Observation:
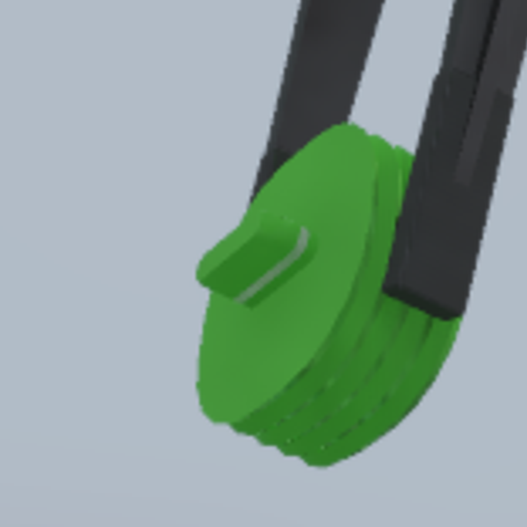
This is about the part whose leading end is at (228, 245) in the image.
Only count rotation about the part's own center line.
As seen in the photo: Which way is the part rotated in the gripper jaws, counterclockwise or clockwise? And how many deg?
17 degrees counterclockwise
